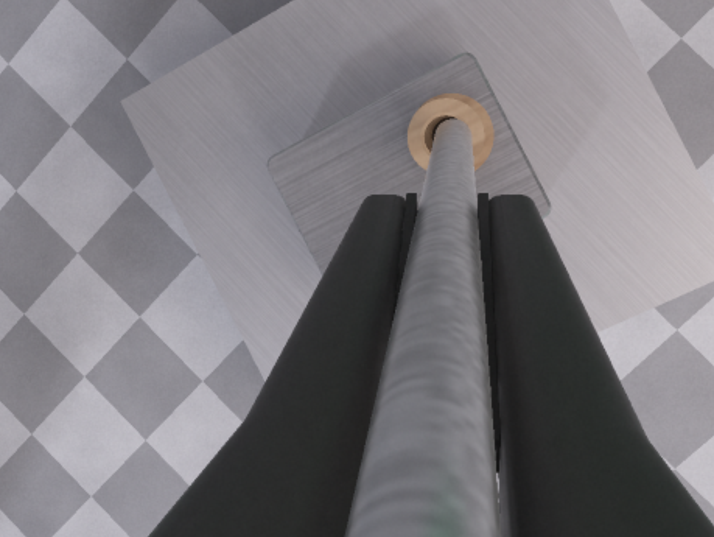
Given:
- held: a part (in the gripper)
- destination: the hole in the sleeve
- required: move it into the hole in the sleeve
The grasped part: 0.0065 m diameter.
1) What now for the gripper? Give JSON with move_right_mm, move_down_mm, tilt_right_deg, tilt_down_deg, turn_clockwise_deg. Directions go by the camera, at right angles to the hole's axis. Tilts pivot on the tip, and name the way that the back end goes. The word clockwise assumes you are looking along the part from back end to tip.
{"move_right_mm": -1.9, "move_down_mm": 0.1, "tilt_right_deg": -2, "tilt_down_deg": -10, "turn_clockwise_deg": 0}
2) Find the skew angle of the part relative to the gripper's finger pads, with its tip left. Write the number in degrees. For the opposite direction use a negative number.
0.0
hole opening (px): (445, 137)
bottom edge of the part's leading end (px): (453, 155)
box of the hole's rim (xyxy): [424, 115, 467, 158]
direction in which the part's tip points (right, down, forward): [0.11, -0.25, 0.96]
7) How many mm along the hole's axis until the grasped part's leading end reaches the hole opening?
Unclear when looking along the axis: roughly 0 to 13 mm. A side view would help.
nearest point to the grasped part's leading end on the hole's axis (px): (442, 137)
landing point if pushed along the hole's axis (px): (455, 136)
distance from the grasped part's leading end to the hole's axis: 1.9 mm
